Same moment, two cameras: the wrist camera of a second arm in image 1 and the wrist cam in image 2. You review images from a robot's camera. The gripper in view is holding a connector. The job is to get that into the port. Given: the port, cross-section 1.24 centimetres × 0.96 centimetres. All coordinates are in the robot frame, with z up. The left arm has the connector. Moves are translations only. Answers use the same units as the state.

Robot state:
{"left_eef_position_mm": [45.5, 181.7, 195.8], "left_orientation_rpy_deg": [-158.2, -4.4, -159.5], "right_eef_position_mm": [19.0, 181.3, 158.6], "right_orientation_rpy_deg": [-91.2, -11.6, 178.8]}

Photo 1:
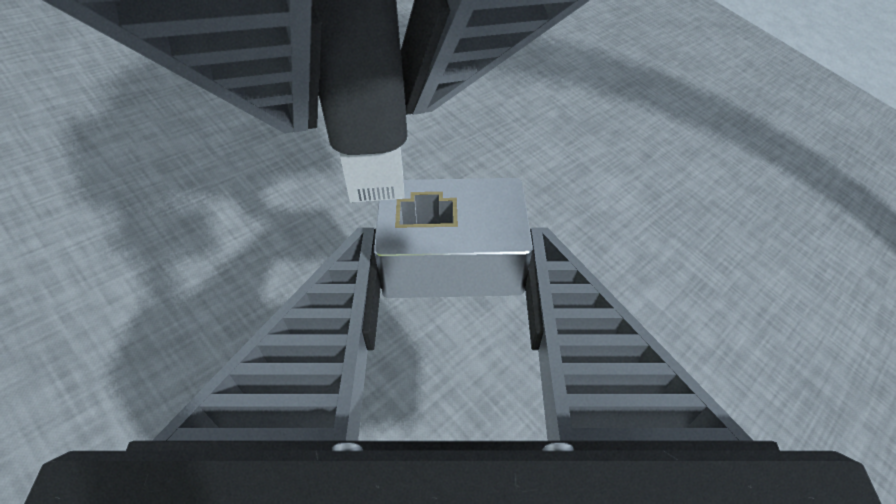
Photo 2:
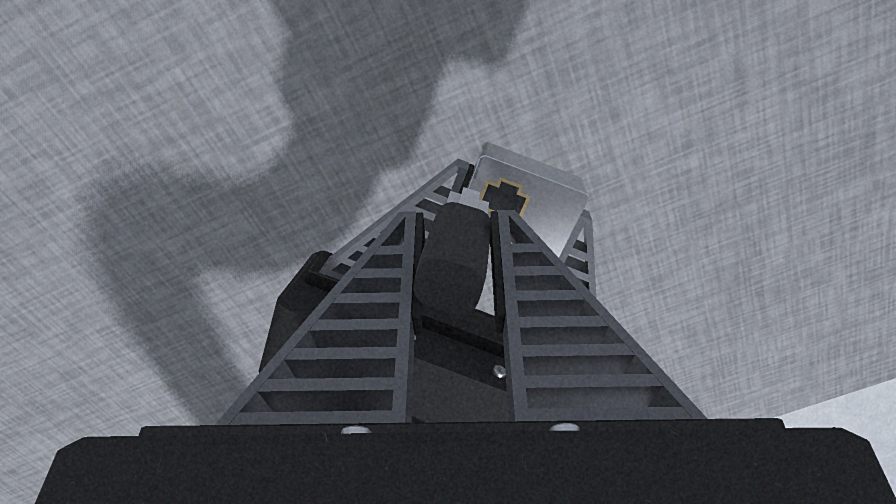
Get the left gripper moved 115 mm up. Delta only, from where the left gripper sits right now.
[0.0, 0.0, 115.0]
